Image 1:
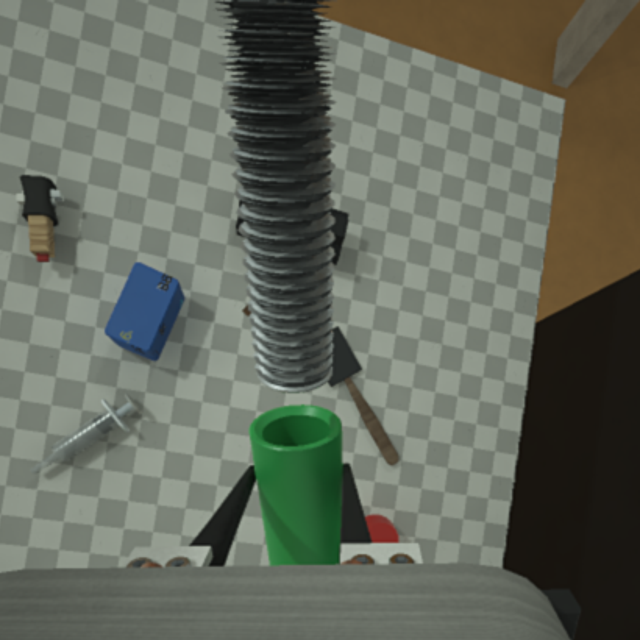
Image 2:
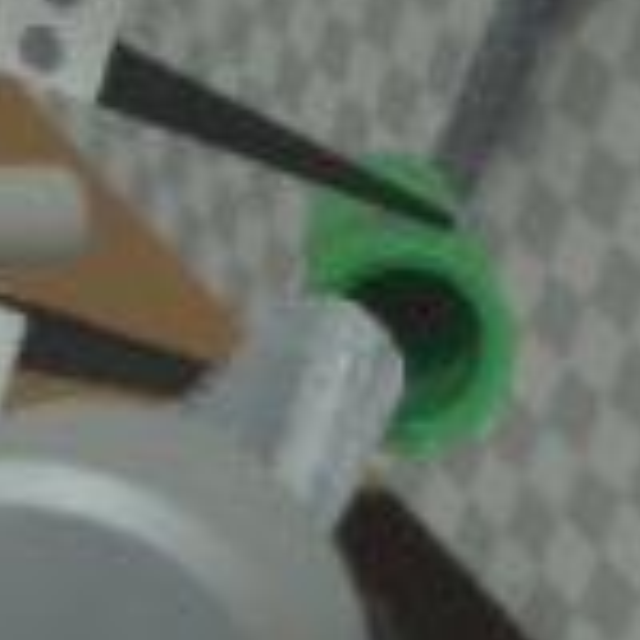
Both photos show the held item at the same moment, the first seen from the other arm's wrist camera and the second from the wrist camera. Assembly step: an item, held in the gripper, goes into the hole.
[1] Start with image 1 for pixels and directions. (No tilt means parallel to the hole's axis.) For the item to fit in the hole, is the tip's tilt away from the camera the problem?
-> Yes

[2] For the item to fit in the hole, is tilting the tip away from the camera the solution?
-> No

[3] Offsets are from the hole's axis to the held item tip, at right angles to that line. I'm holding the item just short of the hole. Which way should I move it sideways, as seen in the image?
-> Left.

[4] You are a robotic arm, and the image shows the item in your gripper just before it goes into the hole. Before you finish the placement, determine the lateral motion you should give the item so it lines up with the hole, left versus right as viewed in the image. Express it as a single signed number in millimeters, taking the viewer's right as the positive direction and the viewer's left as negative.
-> -1.0 mm

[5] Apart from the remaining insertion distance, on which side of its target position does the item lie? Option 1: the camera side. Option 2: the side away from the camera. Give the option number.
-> 1
